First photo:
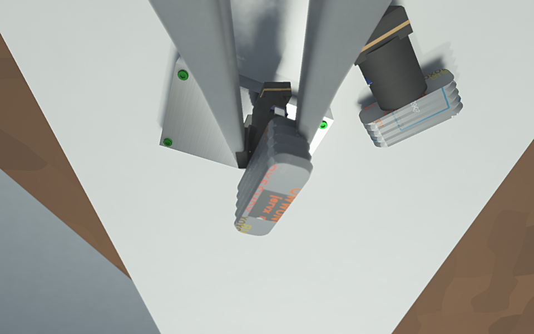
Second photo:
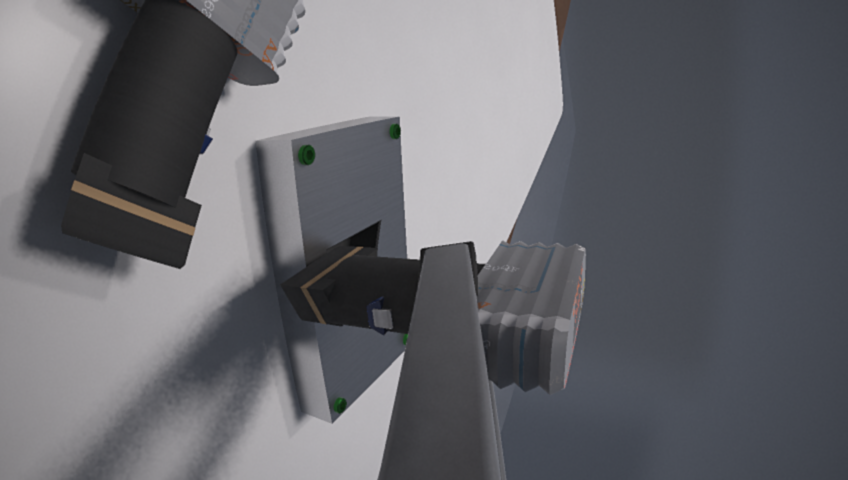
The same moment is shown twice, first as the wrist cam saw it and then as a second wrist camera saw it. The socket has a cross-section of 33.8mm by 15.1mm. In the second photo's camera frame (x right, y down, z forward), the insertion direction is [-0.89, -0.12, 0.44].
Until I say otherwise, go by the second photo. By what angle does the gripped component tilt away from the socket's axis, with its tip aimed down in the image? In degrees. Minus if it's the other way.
4
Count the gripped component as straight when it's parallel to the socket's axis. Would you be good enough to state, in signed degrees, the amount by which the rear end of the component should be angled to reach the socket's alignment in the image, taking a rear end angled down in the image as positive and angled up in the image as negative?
+4°
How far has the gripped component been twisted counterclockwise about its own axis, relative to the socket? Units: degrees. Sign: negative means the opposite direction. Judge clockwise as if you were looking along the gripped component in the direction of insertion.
0
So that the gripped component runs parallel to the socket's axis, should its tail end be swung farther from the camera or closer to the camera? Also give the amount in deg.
3° closer
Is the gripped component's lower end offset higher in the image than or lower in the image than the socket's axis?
Lower
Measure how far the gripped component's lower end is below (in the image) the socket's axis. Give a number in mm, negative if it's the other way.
12.7
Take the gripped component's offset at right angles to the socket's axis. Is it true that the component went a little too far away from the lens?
No
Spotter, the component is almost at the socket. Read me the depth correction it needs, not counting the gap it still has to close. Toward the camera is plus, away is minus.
-24.7 mm
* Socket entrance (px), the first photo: x=253, y=131
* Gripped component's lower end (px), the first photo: x=269, y=98
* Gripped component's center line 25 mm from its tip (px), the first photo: x=269, y=124
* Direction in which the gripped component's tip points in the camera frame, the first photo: [0.00, -0.72, 0.69]
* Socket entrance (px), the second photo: x=357, y=254
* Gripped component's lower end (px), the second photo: x=313, y=284
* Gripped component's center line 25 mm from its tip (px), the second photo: x=383, y=292
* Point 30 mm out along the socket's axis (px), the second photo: x=431, y=266
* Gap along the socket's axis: 1.7 mm
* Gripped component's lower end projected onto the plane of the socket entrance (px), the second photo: x=309, y=283
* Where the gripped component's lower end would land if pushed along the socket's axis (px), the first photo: x=269, y=97
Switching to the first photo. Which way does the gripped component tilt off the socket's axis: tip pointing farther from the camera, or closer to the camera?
Closer
